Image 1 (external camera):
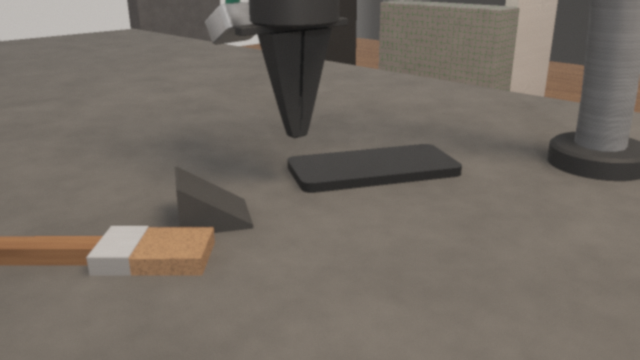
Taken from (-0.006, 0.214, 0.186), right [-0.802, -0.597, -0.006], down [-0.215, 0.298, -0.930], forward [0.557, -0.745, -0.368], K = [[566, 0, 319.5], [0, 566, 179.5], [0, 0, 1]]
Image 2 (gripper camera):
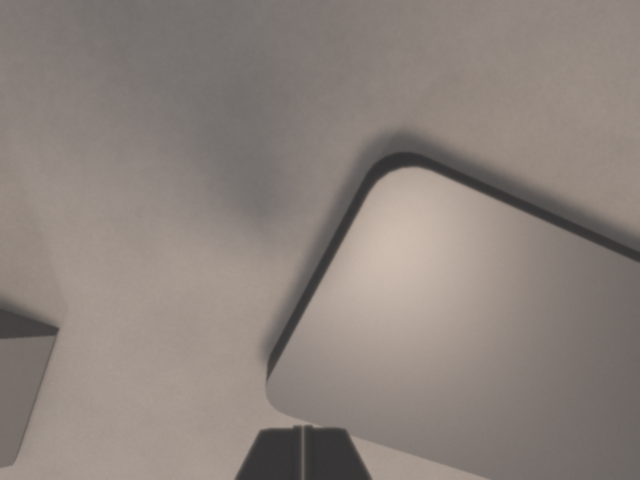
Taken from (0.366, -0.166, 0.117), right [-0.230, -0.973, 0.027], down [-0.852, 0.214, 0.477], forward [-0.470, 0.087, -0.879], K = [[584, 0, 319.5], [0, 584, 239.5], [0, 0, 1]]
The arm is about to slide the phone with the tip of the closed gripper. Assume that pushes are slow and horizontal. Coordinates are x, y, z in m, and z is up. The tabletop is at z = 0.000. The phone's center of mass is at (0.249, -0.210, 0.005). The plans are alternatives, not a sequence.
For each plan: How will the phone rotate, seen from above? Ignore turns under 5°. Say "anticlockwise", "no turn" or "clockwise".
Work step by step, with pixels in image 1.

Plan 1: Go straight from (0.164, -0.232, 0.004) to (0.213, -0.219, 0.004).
Center of mass: (373, 166)
Path: (470, 179) to (413, 172)
The line of the push goes through the center of mass.
The fingertip meets that side 52° from head-on, so it slides along it, and the force ends up right of the center of mass.
That turns it counterclockwise.
Answer: anticlockwise

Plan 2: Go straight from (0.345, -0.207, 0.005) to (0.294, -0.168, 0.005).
Center of mass: (373, 166)
Path: (291, 148) to (307, 169)
Looking along the push, its line passes 0.060 m right of the center of mass.
Pushing on the right turns it counterclockwise.
Answer: anticlockwise

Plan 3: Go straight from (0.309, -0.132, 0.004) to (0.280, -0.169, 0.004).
Center of mass: (373, 166)
Path: (268, 177) to (319, 172)
Looking along the push, its line passes 0.001 m right of the center of mass.
That leaves almost no lever to turn it.
Answer: no turn
